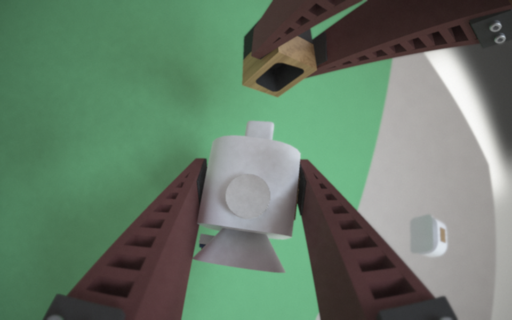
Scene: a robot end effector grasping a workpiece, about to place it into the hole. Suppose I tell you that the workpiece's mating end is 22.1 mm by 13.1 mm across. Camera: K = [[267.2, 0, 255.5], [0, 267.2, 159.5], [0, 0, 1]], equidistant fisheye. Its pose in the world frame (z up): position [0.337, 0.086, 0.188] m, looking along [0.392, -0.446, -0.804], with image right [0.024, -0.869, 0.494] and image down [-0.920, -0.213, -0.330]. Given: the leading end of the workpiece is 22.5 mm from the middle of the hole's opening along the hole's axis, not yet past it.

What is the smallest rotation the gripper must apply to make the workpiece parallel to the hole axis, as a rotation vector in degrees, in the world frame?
[-1, 3, 7]

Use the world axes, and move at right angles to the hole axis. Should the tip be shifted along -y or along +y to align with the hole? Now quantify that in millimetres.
1 mm -y

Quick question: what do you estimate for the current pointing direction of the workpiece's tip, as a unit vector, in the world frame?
[0.99, -0.06, 0.12]

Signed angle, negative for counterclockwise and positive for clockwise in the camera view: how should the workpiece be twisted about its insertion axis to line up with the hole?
31°

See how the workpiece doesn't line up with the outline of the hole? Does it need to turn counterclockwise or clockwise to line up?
clockwise

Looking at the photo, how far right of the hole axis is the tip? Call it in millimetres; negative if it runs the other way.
-10

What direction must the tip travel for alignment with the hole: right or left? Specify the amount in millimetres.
10 mm right

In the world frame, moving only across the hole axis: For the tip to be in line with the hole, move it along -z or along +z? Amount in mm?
17 mm +z

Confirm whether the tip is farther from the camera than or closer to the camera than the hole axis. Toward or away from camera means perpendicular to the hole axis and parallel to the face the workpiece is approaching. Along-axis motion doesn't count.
Farther

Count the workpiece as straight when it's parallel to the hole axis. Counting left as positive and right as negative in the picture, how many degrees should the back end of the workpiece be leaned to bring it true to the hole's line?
-8°

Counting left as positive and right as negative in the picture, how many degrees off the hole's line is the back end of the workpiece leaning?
8°

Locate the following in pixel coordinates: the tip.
[260, 129]

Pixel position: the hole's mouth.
[278, 77]

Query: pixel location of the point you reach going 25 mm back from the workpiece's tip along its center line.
[253, 177]

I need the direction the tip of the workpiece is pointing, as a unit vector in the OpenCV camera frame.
[0.14, -0.94, 0.32]

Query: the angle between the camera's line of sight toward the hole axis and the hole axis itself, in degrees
55

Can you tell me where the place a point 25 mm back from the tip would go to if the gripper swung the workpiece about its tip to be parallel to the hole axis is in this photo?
[260, 177]

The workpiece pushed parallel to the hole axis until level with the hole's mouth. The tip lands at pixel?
[259, 92]
